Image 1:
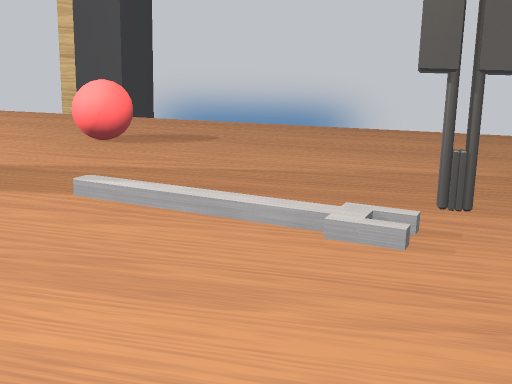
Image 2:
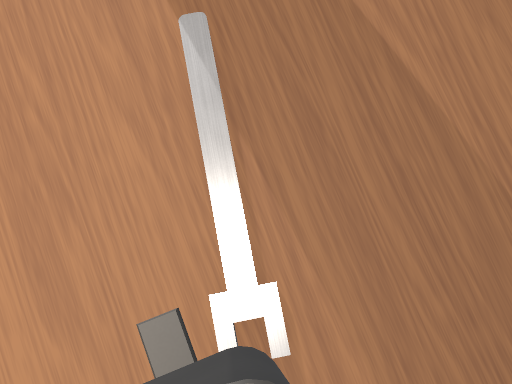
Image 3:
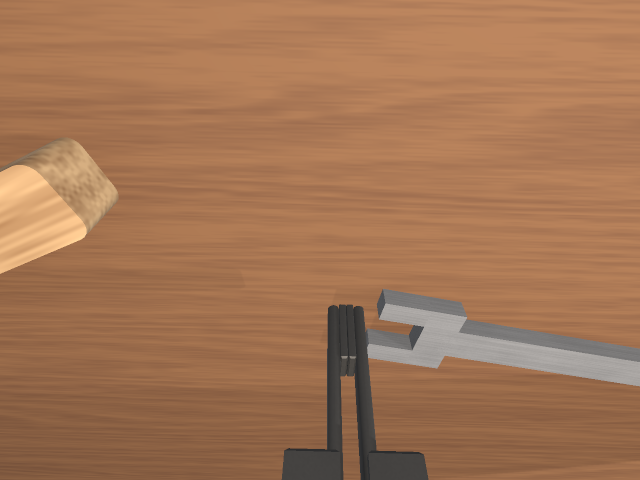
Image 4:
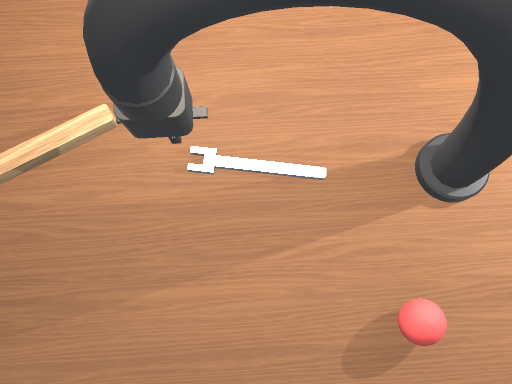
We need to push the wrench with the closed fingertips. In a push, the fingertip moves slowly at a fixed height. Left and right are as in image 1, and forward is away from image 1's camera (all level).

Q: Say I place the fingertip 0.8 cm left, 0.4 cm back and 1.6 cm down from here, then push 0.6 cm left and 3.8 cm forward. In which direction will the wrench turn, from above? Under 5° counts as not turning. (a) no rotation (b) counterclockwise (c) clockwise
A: b
